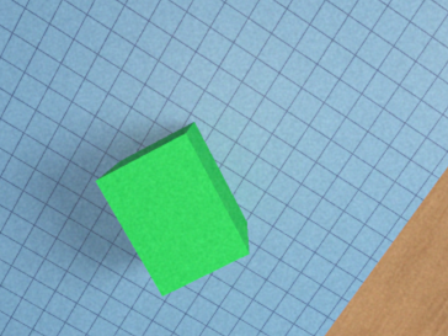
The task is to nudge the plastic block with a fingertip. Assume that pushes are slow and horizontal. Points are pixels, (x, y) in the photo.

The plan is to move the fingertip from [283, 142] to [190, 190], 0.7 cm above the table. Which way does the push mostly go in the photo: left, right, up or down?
left

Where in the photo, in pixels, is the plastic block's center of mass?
[179, 203]

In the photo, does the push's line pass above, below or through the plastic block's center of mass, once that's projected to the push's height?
Through it

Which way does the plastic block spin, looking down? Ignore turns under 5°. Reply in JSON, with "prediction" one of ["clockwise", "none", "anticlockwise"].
{"prediction": "none"}
